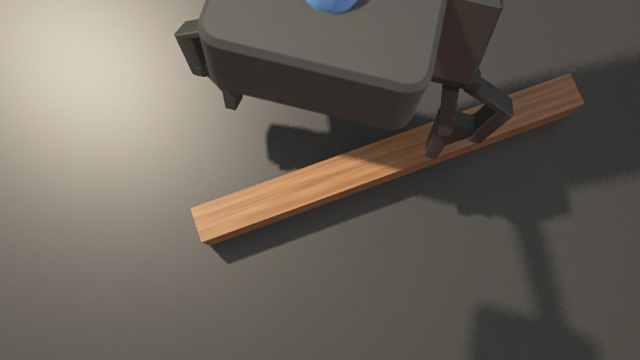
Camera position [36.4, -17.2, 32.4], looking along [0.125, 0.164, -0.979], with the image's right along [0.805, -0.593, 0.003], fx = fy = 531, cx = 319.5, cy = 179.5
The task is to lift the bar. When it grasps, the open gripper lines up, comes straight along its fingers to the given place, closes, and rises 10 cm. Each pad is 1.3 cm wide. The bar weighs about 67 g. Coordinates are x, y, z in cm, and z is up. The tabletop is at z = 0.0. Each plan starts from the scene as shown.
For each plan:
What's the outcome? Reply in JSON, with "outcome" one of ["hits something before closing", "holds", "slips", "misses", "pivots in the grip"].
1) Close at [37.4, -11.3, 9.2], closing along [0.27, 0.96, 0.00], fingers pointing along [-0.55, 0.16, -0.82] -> {"outcome": "misses"}
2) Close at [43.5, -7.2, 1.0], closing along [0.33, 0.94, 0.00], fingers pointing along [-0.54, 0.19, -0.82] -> {"outcome": "hits something before closing"}
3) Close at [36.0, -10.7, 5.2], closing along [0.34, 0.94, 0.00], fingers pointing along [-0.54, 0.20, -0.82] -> {"outcome": "misses"}
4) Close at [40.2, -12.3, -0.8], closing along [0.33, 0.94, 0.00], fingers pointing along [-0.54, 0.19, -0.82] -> {"outcome": "hits something before closing"}
